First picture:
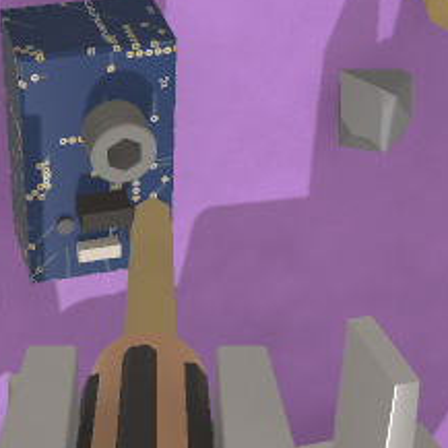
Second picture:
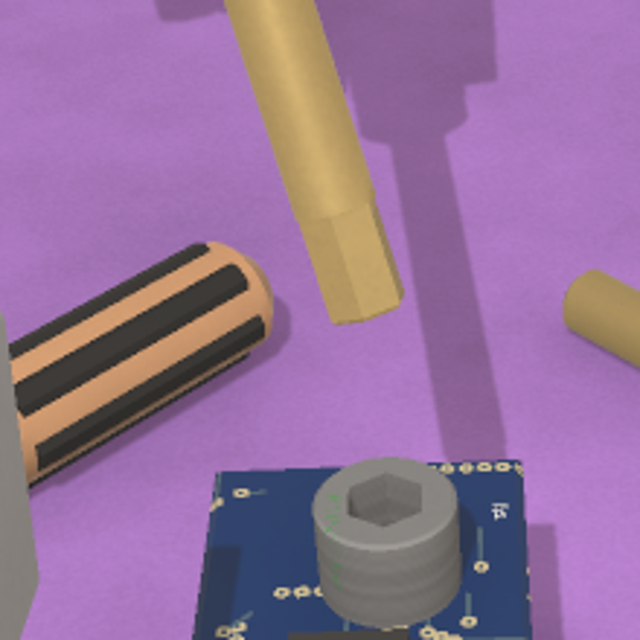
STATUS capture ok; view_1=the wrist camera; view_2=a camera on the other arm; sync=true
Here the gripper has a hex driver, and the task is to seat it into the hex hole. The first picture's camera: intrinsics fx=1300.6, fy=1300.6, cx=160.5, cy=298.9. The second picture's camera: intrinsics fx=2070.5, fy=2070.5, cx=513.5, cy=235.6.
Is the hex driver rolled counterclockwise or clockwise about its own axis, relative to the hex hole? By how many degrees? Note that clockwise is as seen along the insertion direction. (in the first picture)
2° clockwise
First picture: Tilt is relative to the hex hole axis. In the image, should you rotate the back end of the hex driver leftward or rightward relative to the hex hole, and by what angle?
Rightward, 7°
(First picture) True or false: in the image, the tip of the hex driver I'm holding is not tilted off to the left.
True
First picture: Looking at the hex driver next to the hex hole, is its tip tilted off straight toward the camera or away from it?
Its tip is tilted off away from the camera.
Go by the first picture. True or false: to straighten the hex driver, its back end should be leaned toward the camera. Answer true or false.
false
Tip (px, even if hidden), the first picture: [152, 214]
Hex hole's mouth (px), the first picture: [124, 154]
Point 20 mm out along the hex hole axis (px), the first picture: [150, 210]
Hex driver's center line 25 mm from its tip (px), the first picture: [151, 253]
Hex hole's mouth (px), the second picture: [384, 499]
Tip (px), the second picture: [370, 312]
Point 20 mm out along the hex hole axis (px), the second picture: [371, 326]
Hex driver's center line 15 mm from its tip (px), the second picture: [318, 154]
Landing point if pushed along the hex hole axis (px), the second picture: [384, 499]
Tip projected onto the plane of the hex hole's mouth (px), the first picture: [124, 154]
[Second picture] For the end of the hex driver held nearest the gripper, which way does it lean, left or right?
left
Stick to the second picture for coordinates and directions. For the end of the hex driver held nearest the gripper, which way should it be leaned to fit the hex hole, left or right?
right
